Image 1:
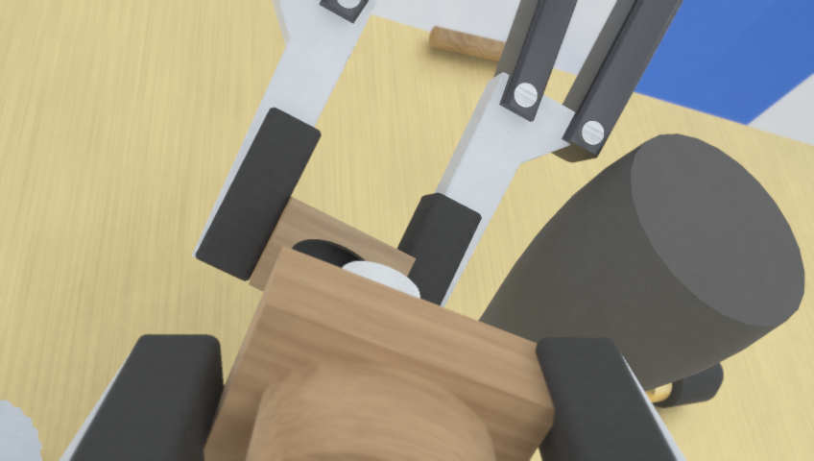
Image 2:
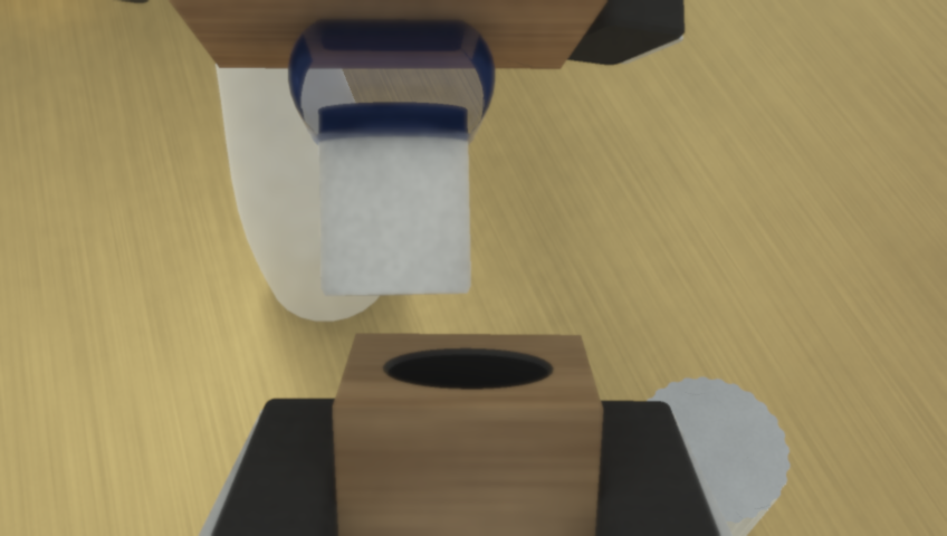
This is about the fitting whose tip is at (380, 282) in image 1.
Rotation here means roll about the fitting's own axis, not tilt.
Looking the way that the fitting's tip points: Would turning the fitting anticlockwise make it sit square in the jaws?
Yes

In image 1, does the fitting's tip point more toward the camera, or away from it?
Away

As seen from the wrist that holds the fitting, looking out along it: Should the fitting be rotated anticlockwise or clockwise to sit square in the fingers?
Anticlockwise
